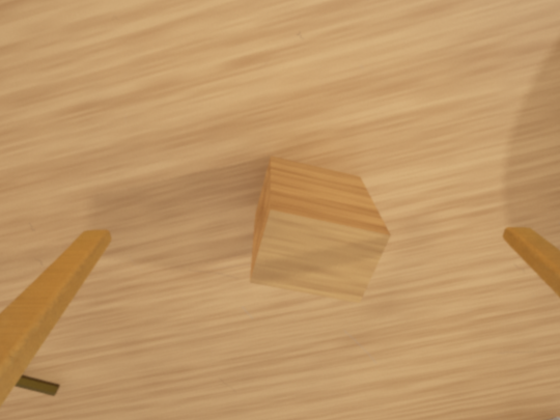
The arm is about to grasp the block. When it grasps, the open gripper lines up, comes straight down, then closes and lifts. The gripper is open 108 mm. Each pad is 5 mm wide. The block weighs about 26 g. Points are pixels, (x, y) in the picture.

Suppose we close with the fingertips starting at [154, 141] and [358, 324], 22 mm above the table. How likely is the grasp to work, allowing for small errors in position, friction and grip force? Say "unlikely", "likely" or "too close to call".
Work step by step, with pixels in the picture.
Way in: clear.
The fingers overlap it by 20 mm from their tips.
They meet a corner or a slope.
That's too steep for friction to hold.
Answer: unlikely
